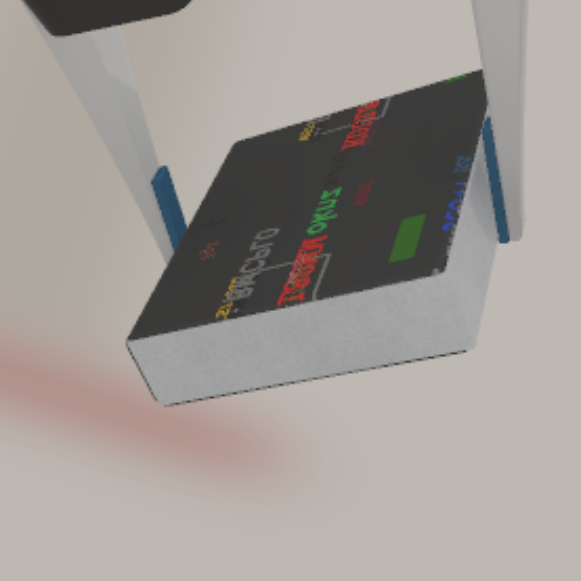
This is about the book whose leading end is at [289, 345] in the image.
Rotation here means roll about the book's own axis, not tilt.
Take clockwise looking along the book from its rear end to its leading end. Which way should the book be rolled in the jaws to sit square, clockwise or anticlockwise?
anticlockwise
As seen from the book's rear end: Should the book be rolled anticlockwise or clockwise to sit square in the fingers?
anticlockwise
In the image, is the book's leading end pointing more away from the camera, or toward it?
toward
